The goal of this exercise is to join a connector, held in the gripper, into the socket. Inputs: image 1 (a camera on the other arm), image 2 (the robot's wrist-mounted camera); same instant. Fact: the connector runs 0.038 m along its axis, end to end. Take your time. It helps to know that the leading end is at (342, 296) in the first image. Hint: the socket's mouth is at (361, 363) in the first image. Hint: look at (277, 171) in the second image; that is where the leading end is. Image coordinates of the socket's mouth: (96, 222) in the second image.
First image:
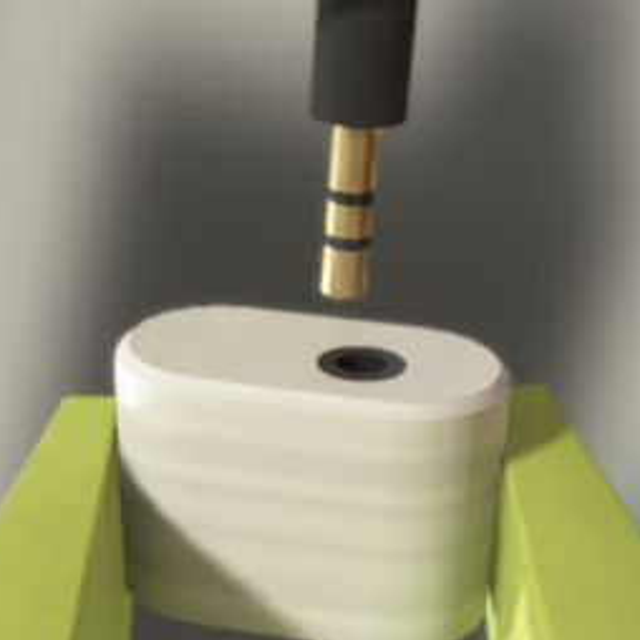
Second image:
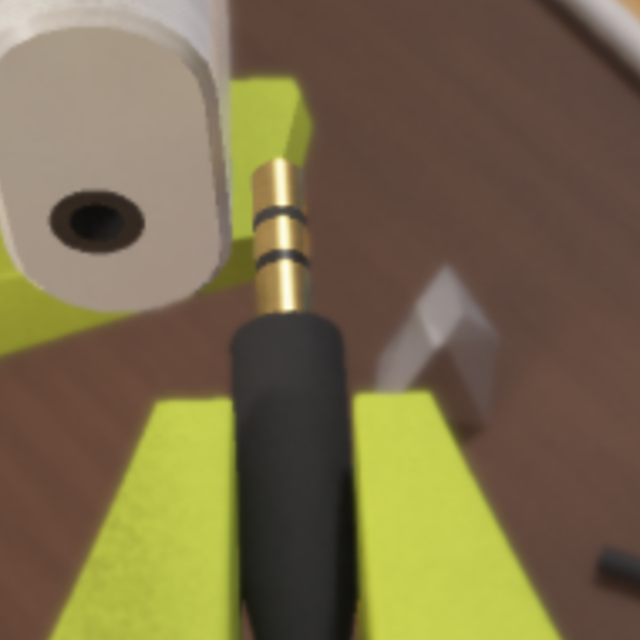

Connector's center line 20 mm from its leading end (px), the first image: (364, 32)
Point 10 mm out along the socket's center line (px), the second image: (94, 340)
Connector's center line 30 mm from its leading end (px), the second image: (299, 563)
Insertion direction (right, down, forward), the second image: [-0.01, -0.89, 0.45]
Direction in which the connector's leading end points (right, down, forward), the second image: [-0.03, -0.91, 0.42]
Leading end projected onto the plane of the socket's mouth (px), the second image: (277, 169)
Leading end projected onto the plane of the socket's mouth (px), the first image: (342, 298)

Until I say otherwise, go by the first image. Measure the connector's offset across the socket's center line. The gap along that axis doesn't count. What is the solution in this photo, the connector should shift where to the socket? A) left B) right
B

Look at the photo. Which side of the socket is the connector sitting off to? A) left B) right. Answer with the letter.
A

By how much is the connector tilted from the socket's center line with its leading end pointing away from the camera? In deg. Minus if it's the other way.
-1

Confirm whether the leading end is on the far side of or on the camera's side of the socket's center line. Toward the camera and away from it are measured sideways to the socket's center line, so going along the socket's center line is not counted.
Far side

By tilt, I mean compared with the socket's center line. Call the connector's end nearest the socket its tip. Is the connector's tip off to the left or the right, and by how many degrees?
The left, 2°

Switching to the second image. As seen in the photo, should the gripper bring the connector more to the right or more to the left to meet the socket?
It should bring it more to the left.
